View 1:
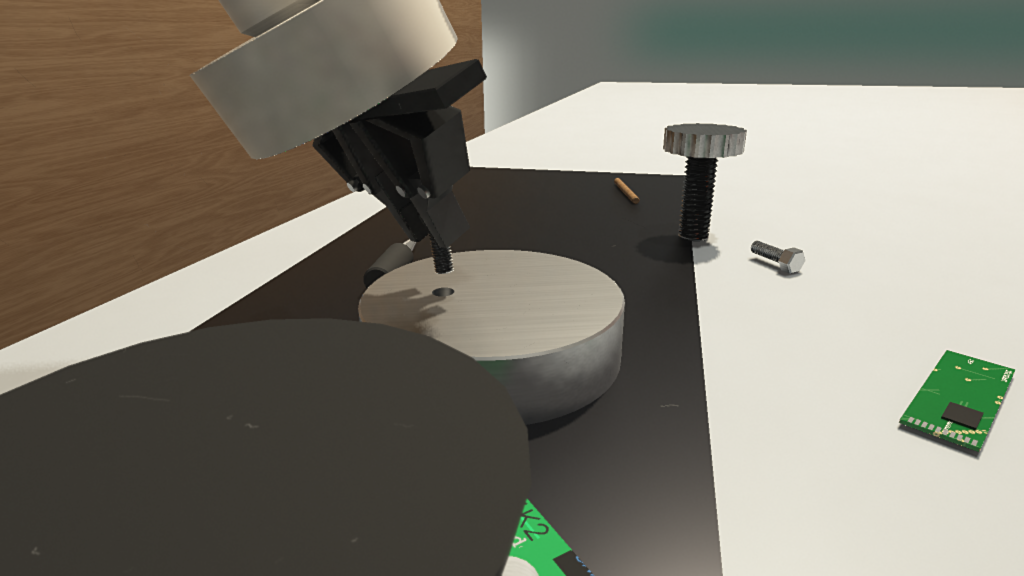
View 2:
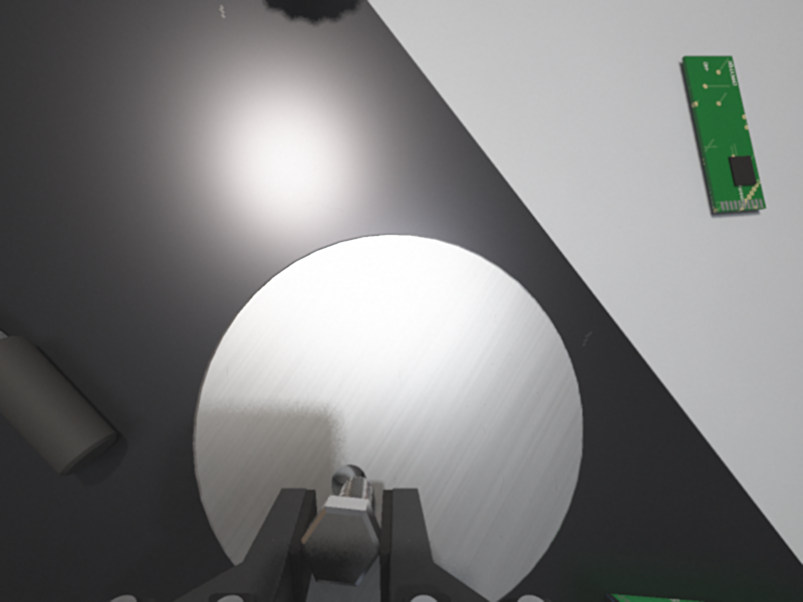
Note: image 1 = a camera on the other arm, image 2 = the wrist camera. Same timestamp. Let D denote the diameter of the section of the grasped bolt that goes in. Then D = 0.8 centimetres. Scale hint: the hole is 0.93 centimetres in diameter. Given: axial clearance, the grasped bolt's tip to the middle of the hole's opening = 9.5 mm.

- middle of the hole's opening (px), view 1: [443, 291]
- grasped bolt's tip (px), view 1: [444, 271]
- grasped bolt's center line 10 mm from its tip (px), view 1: [440, 247]
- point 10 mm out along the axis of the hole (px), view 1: [441, 269]
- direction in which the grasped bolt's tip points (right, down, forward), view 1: [0.12, 0.95, 0.29]
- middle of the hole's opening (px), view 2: [349, 483]
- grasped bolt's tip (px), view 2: [357, 492]
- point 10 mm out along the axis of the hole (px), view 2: [350, 494]
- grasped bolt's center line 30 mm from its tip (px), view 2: [340, 547]
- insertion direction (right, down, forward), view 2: [-0.15, 0.14, 0.98]
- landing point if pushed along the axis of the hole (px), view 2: [356, 482]
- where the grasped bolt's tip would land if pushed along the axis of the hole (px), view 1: [445, 293]
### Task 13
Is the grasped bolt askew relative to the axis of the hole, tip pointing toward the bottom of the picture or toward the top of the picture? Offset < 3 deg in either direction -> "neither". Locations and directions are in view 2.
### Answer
neither
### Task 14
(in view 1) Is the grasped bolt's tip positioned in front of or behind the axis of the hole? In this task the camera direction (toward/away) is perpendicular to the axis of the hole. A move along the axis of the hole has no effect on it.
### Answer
in front
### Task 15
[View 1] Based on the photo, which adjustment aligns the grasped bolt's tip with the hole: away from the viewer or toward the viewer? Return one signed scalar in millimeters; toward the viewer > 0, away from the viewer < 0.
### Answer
-1.5
